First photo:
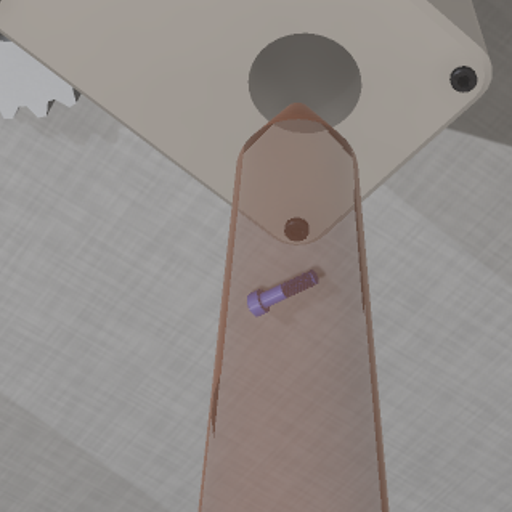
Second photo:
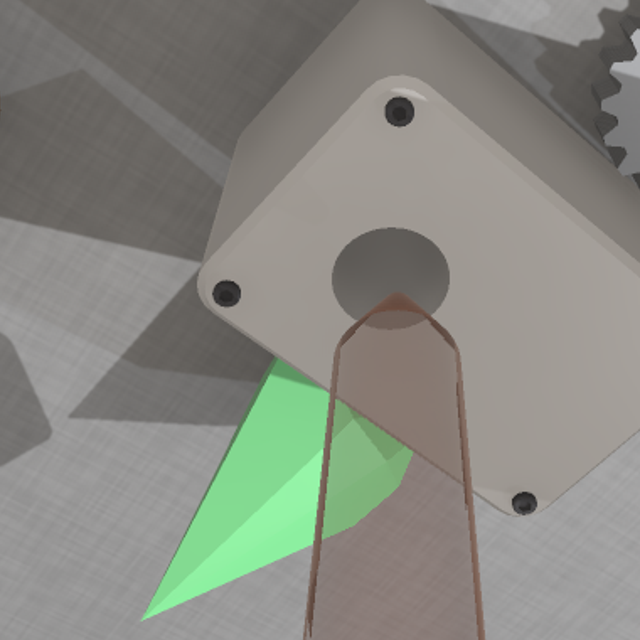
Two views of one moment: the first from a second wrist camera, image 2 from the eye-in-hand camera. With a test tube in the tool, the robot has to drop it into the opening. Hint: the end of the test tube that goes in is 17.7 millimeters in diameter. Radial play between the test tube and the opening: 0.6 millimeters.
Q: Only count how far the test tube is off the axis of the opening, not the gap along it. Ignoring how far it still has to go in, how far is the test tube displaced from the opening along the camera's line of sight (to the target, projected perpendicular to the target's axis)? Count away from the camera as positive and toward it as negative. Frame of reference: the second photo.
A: -0.7 mm
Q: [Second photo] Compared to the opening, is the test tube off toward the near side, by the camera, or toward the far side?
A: Toward the near side, 0.7 mm.
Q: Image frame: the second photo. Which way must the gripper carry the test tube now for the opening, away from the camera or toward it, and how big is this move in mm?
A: Away from the camera, 0.7 mm.
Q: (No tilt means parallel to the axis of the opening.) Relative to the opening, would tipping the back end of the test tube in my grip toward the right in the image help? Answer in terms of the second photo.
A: Yes
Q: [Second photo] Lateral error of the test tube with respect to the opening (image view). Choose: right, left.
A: Right
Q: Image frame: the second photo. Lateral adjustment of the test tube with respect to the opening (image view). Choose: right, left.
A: Left
